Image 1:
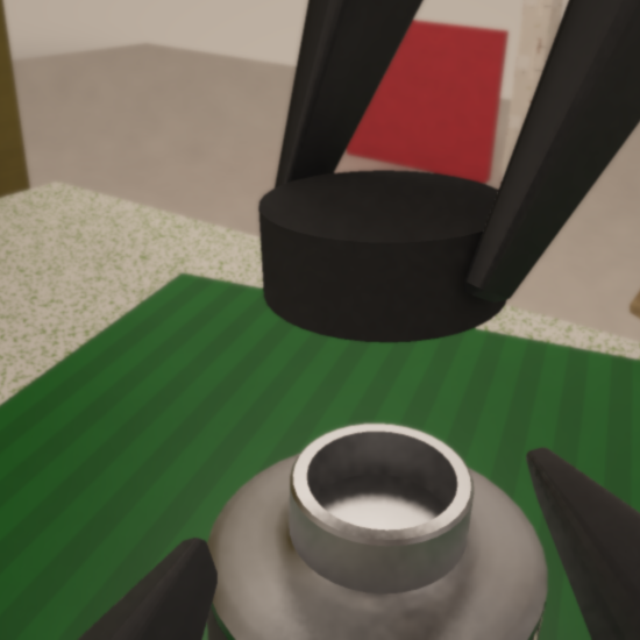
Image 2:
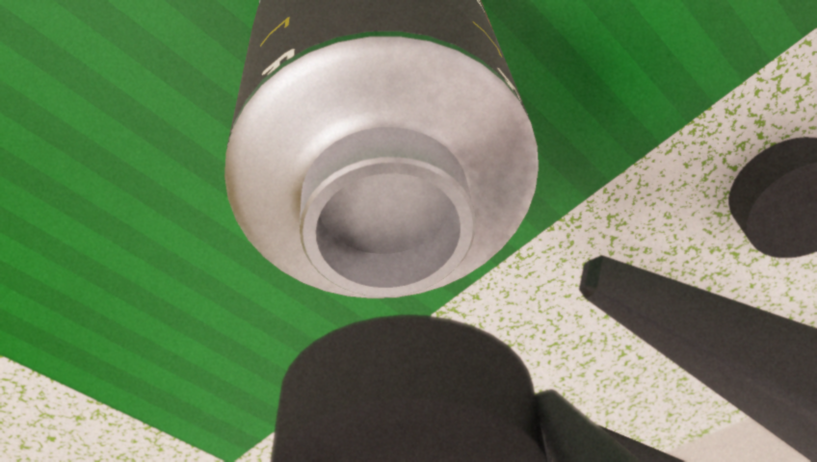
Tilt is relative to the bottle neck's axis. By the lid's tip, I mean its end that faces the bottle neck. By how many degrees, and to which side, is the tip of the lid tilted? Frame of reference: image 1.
3° to the right

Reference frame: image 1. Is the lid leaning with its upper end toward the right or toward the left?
Its upper end is leaning toward the left.

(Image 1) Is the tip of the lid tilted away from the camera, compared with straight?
No

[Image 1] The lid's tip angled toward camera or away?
toward

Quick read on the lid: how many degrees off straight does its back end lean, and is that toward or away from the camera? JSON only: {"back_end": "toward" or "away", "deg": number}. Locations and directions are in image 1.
{"back_end": "away", "deg": 2}

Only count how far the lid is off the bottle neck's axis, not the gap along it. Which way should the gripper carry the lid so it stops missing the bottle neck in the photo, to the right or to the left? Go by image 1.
It should carry it to the right.

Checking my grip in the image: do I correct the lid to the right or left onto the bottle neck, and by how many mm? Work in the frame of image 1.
Right, 2.0 mm

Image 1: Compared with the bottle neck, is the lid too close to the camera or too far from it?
Too close

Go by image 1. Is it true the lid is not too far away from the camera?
Yes
